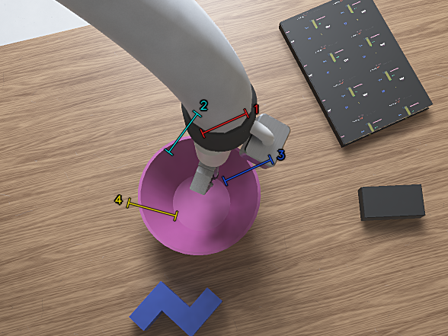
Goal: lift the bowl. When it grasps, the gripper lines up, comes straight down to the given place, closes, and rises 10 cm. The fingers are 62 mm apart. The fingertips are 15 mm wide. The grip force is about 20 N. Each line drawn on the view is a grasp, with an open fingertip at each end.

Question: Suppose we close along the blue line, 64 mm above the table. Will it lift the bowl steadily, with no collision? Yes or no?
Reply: No
